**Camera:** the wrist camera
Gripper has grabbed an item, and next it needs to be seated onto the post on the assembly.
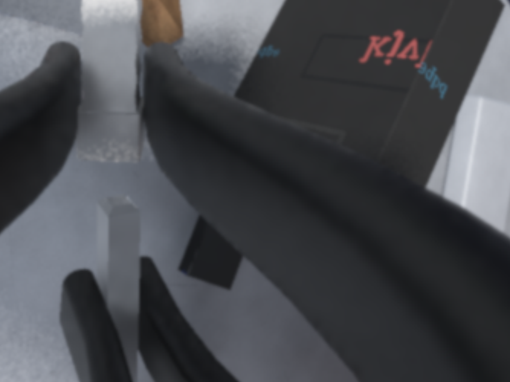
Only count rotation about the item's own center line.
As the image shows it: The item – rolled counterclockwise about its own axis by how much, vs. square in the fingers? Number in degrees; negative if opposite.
-7
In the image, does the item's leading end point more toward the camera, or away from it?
Away
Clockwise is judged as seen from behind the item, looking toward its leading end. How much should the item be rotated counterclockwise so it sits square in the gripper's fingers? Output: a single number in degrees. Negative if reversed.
7
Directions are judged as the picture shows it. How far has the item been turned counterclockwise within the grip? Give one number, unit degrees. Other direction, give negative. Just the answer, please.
-7
